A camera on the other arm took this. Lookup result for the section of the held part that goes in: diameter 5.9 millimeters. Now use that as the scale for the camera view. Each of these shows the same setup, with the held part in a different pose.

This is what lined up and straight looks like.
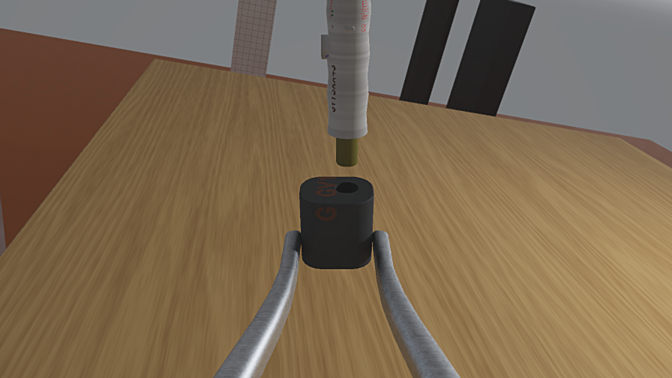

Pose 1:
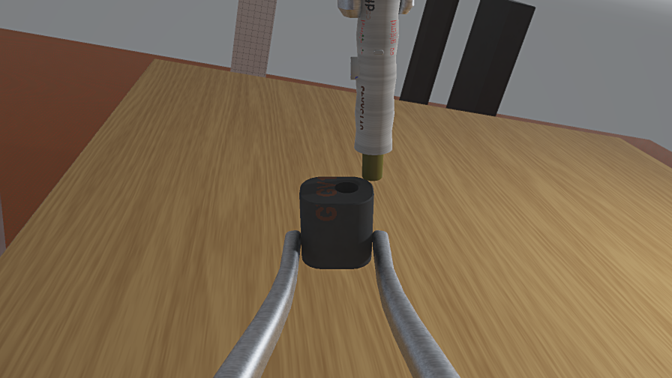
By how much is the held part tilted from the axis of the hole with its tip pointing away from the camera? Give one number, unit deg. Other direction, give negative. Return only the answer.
0
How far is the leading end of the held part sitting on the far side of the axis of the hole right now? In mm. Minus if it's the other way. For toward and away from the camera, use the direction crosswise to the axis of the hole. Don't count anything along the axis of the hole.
+4.3
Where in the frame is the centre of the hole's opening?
(346, 187)
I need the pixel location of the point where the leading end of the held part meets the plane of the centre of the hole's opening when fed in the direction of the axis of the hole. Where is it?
(371, 181)

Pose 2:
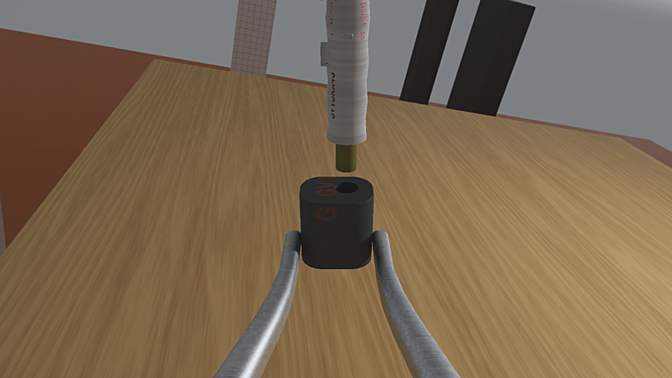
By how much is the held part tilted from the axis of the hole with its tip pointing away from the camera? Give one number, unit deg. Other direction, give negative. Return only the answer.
0
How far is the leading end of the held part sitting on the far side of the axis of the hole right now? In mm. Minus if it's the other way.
+0.3
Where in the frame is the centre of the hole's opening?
(346, 187)
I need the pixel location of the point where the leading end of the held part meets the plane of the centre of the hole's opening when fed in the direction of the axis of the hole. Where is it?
(346, 187)

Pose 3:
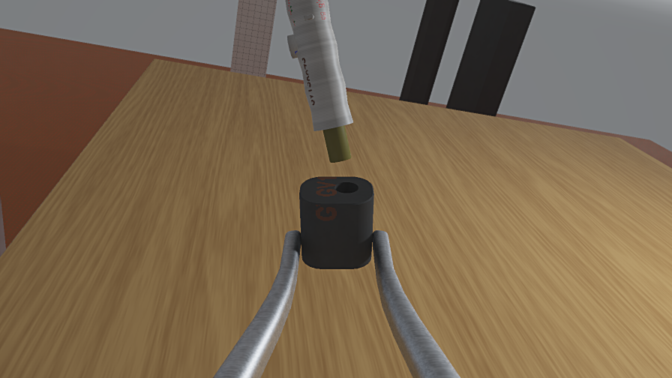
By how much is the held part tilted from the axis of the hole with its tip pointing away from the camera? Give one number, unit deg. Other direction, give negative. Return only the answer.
-17
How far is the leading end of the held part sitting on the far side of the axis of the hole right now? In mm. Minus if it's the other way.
-3.2
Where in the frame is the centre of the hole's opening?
(346, 187)
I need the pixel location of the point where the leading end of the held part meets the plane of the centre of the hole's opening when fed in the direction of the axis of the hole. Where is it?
(340, 192)

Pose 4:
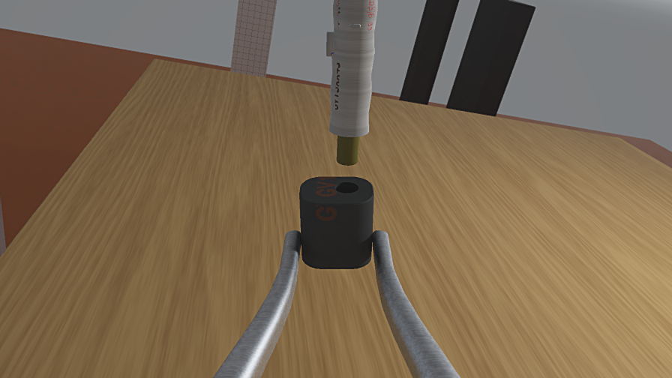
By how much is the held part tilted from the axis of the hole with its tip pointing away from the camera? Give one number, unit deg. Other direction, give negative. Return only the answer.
-1
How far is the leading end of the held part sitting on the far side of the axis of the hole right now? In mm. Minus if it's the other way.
0.0
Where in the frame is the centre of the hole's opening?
(346, 187)
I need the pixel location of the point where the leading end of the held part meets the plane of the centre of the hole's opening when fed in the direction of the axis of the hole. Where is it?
(346, 187)

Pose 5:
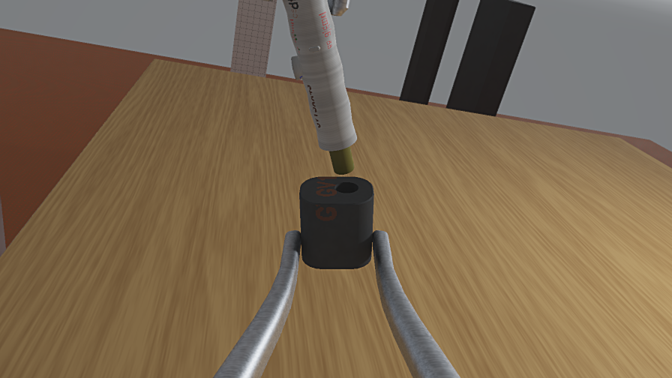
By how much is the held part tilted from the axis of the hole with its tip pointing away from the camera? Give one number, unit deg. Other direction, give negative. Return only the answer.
+5
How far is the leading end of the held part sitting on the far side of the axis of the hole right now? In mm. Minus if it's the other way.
+2.2
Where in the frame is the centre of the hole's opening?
(346, 187)
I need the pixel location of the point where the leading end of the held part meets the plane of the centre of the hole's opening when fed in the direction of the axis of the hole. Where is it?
(344, 183)

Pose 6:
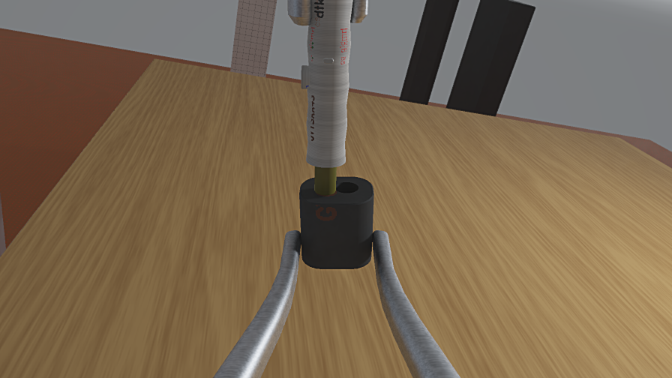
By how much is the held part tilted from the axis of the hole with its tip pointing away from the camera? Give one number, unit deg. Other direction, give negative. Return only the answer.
-3
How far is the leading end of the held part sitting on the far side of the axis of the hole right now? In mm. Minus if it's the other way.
-2.6
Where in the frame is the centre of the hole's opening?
(346, 187)
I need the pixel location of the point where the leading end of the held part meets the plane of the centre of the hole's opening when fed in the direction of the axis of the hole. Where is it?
(325, 191)

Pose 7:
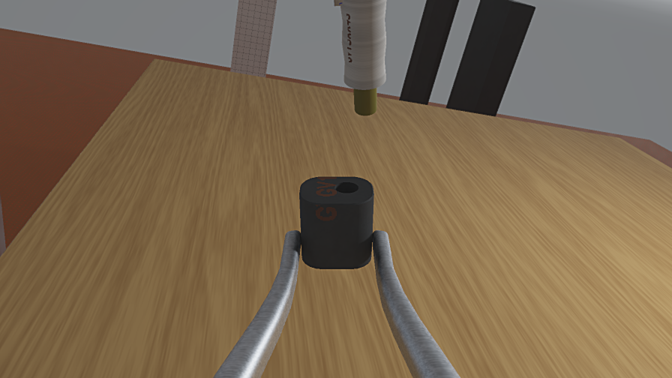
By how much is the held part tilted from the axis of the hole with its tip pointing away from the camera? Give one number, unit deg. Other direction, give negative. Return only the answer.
+13
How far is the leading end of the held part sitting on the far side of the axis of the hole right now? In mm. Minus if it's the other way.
+2.5
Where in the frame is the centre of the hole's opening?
(346, 187)
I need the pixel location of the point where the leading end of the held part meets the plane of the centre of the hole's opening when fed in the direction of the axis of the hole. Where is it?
(363, 183)
